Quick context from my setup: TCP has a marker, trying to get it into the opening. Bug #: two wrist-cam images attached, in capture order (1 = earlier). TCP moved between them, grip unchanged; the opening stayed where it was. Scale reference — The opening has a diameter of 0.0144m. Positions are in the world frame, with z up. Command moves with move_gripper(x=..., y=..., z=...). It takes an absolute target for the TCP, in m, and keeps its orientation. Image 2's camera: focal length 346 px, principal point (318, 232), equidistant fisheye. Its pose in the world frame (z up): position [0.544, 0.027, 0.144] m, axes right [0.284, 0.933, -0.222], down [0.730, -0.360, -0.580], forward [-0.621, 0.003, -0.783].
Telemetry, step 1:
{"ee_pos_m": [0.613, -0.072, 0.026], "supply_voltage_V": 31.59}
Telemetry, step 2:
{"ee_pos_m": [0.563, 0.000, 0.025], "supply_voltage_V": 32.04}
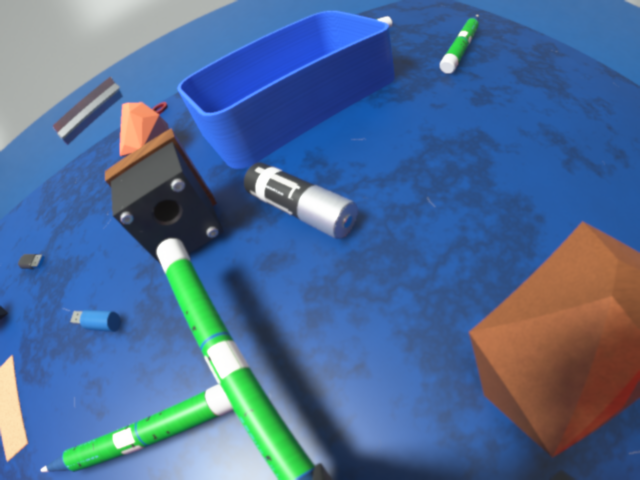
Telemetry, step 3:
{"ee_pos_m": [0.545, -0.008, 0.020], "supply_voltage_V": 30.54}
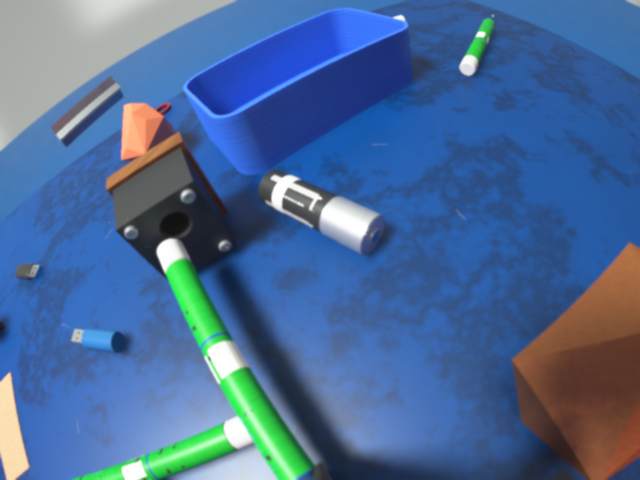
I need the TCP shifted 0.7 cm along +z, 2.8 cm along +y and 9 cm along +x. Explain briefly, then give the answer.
Now at [0.545, -0.008, 0.020]
Move by [0.090, 0.028, 0.007]
x: 0.545 + 0.090 = 0.635
y: -0.008 + 0.028 = 0.020
z: 0.020 + 0.007 = 0.027
So: move_gripper(x=0.635, y=0.020, z=0.027)
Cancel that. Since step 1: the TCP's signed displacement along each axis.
[-0.068, 0.064, -0.006]
